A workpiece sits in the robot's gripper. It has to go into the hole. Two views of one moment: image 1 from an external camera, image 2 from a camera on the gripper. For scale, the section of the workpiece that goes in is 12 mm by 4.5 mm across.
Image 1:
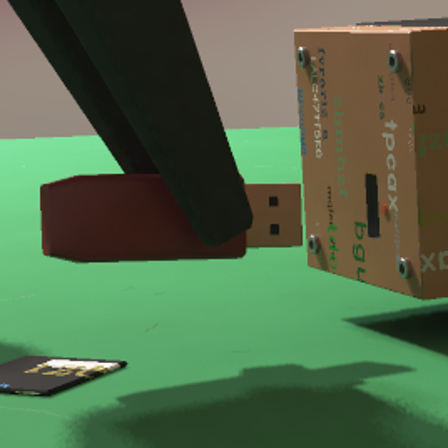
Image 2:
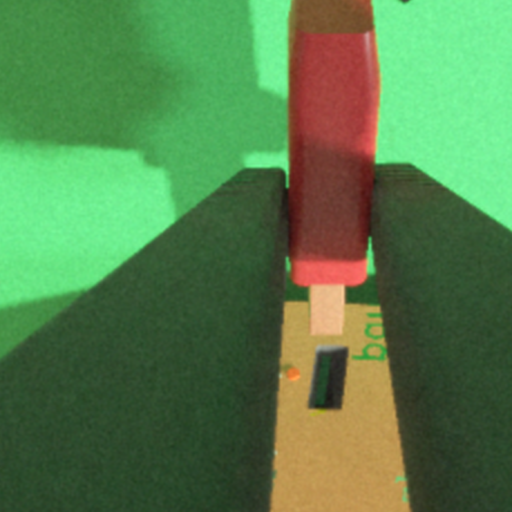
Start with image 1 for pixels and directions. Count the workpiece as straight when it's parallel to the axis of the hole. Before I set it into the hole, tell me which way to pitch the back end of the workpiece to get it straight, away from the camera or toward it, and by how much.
Toward the camera by 3°
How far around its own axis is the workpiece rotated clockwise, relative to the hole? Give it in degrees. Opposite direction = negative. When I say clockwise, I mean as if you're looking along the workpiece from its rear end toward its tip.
-8
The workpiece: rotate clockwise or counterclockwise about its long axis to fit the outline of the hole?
clockwise
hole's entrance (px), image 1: (372, 206)
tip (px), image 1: (298, 215)
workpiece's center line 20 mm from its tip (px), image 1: (197, 217)
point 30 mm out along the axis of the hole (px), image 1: (229, 222)
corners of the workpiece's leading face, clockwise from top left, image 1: (293, 184), (301, 183), (303, 246), (295, 246)
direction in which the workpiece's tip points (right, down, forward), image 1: [0.92, -0.05, 0.40]
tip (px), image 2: (324, 302)
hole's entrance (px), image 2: (328, 376)
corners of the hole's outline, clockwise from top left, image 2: (316, 344), (349, 346), (341, 410), (306, 409)
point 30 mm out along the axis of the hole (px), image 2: (319, 225)
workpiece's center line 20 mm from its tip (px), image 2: (328, 198)
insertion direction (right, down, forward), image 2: [0.02, 0.78, 0.63]
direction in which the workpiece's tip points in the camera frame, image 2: [-0.04, 0.72, 0.69]
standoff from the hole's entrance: 15.9 mm
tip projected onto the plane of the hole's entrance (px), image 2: (329, 376)
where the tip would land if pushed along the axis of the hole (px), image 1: (372, 206)
